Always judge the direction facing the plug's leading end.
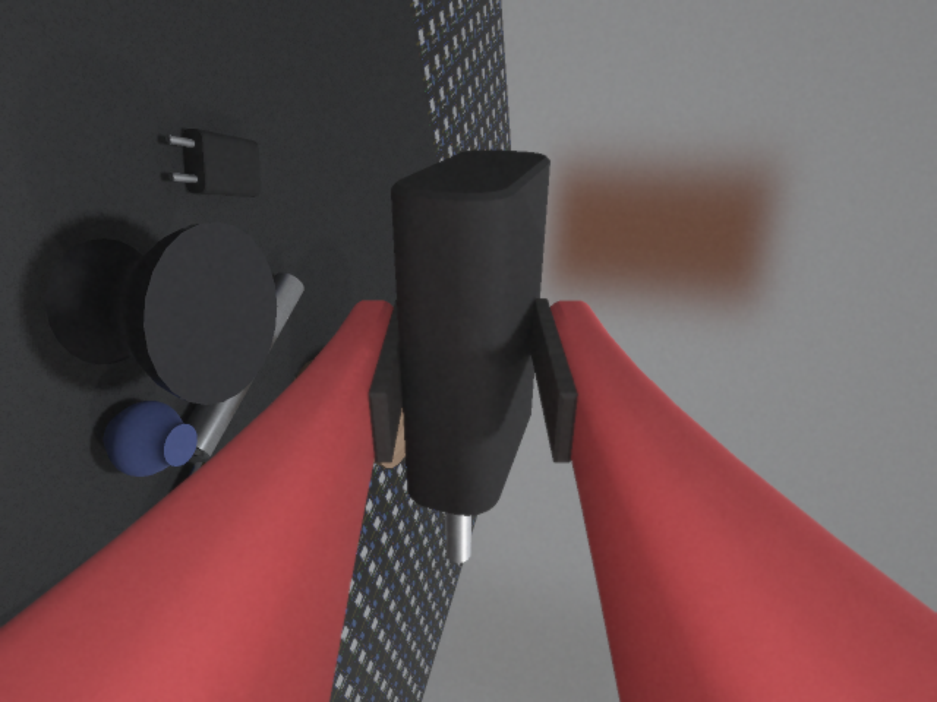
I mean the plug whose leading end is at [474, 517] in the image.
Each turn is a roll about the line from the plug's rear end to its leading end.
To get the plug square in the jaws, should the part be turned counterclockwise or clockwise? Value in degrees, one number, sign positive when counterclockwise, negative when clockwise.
-17.4
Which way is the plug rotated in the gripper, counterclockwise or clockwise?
counterclockwise
